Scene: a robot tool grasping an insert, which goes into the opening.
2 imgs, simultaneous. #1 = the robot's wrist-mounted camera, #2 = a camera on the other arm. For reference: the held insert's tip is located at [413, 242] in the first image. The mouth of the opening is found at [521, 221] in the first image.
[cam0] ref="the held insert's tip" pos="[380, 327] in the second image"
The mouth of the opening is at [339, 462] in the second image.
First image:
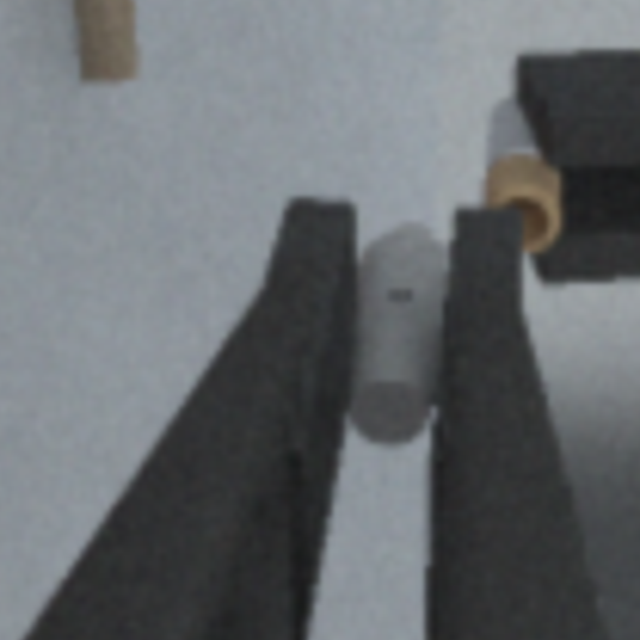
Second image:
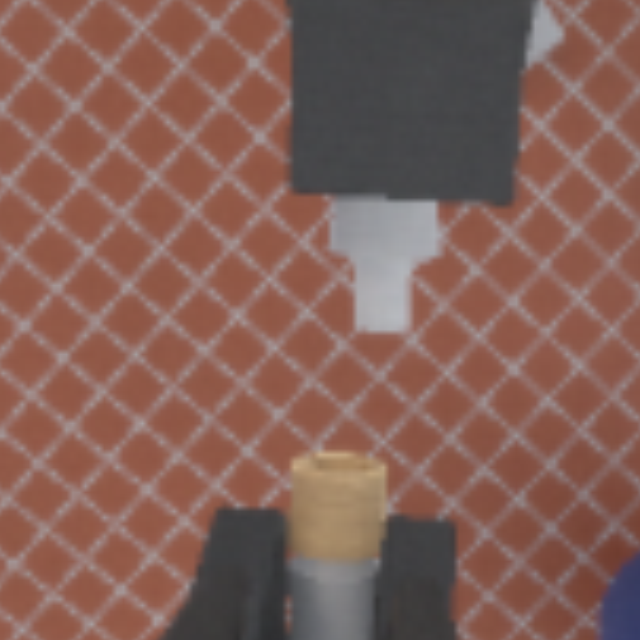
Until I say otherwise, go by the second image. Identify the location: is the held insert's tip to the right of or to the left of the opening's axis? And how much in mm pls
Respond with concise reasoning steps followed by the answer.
Tip at [380, 327], opening at [339, 462]
Gap along the axis ≈ 11.4 mm
Pushed straight in, it lands at [375, 437]
Its miss has a component of 35.5 px to the right
Scale that way ≈ 10.08 px/mm
Offset = 35.5 / 10.08 = 3.5 mm
So: 3.5 mm right
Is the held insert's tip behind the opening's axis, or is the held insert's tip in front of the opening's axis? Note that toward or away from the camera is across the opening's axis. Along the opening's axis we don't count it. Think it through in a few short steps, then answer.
The second image: tip at [380, 327], opening at [339, 462]
The first image: tip at [413, 242], opening at [521, 221]
Let g be the gap along the axis, d the offset away from the second image's camera, and s the offset to the right in the second image
s ≈ 3.5 mm
In the second image it looks 13.9 mm out along the axis: 0.97 g + 0.24 d = 13.9
In the first image it looks -11.7 mm across the axis (right is positive): -1.0 d - 0.02 s = -11.7
Solving: g = 11.5 mm, d = 11.6 mm
So: Behind
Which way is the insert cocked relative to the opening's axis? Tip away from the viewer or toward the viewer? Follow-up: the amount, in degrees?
0°
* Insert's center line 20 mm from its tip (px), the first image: [399, 340]
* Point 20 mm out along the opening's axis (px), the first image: [519, 310]
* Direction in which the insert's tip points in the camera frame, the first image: [0.01, -0.49, 0.87]
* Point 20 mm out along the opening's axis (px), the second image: [346, 254]
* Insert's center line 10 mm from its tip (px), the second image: [384, 228]
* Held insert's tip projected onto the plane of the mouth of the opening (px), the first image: [420, 194]
